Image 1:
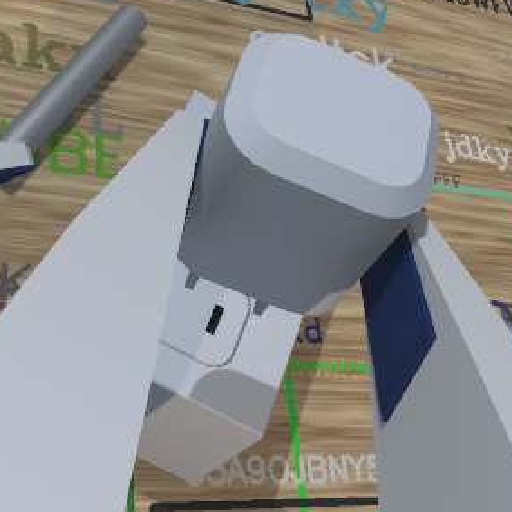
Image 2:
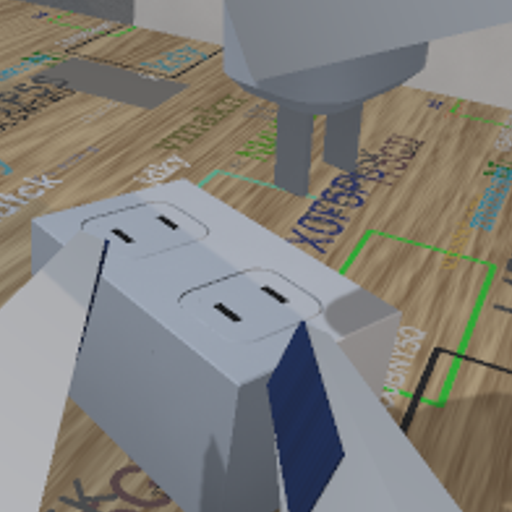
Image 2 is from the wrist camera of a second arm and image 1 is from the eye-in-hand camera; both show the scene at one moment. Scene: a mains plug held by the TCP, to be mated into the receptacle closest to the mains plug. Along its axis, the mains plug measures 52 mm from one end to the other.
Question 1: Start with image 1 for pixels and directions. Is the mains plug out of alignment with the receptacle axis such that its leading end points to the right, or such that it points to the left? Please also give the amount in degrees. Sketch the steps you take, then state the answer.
Leading end at (226, 287)
50 mm back along its center line: (339, 117)
If it were straight, that would be at (369, 141)
The difference has a component of 29.9 px to the left
At about 6.8 px/mm, that's 29.9 / 6.8 = 4.4 mm
Its rear end leans asin(4.4 / 50) = 5° that way, so its leading end points to the right
Answer: right, 5°

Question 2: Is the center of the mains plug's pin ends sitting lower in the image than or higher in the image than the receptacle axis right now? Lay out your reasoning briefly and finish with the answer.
Leading end at (226, 287), receptacle at (188, 305)
Gap along the axis ≈ 32.3 mm
Pushed straight in, it lands at (164, 350)
Its miss has a component of 49.1 px toward the bottom of the picture
Scale that way ≈ 4.55 px/mm
Offset = 49.1 / 4.55 = 10.8 mm
Answer: lower

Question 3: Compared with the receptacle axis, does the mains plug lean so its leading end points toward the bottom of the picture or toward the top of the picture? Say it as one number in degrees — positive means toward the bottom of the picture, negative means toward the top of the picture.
3

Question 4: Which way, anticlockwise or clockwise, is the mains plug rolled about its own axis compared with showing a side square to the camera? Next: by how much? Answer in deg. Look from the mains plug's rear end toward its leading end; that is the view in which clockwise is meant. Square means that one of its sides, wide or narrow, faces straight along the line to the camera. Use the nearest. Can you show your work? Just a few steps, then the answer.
Across its leading end, its midline runs from (188, 273) to (263, 302)
Square to the camera, that would run from (192, 265) to (260, 310)
So it's rolled about 15° anticlockwise
Answer: anticlockwise, 15°
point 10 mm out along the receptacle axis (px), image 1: (206, 286)
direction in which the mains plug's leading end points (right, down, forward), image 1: [-0.35, 0.55, 0.76]
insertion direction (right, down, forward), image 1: [-0.43, 0.48, 0.76]
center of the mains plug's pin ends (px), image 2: (315, 179)
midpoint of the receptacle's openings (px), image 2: (251, 303)
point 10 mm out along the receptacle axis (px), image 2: (257, 260)
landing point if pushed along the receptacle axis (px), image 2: (288, 333)

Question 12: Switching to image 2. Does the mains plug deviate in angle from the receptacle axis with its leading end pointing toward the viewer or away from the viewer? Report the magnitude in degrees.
away, 3°

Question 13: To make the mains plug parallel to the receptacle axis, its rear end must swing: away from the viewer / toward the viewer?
away
